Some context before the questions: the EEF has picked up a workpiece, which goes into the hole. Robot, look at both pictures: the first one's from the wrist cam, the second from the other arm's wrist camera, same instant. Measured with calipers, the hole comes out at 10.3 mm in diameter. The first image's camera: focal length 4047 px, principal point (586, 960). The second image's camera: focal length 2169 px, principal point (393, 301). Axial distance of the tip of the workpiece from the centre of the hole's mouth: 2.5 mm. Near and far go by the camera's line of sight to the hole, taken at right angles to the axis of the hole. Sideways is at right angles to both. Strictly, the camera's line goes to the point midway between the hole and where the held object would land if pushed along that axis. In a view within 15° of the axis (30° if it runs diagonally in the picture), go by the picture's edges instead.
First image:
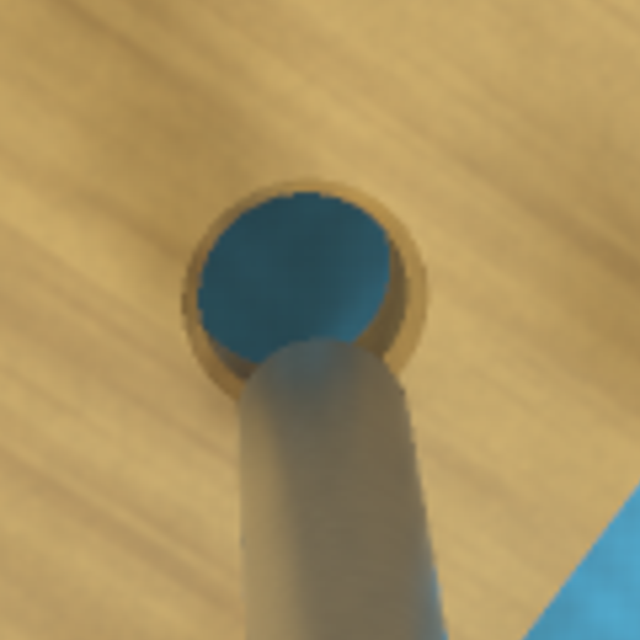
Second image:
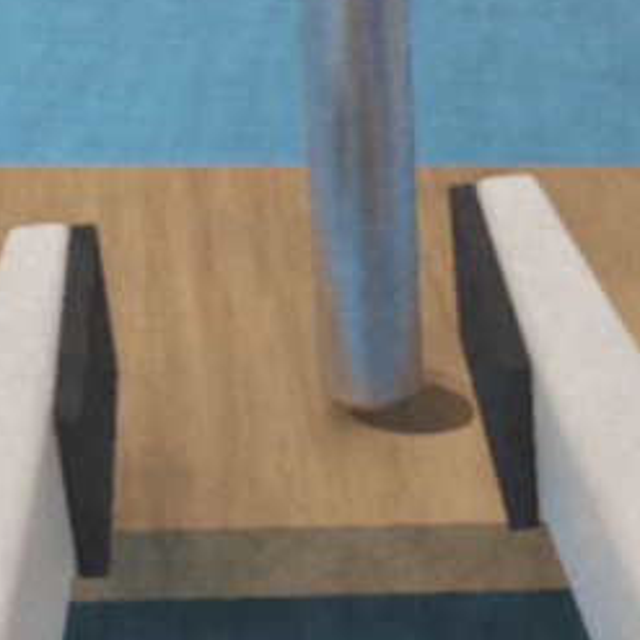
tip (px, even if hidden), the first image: (322, 417)
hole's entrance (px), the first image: (306, 301)
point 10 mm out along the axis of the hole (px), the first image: (338, 363)
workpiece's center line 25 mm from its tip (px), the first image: (342, 606)
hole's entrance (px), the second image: (412, 399)
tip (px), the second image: (371, 392)
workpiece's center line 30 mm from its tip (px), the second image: (353, 21)
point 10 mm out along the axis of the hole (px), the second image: (418, 288)
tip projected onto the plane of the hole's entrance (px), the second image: (369, 419)
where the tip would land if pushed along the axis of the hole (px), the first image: (314, 401)
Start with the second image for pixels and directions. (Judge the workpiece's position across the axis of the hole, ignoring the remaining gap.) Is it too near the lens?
Yes
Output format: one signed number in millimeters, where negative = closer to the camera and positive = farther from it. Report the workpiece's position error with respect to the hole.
-3.8
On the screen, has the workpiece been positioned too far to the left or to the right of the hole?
It has been positioned too far to the left.
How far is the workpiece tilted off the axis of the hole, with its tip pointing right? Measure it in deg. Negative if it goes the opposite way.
5
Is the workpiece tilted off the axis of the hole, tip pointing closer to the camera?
yes
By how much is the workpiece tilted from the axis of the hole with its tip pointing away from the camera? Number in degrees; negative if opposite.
-5
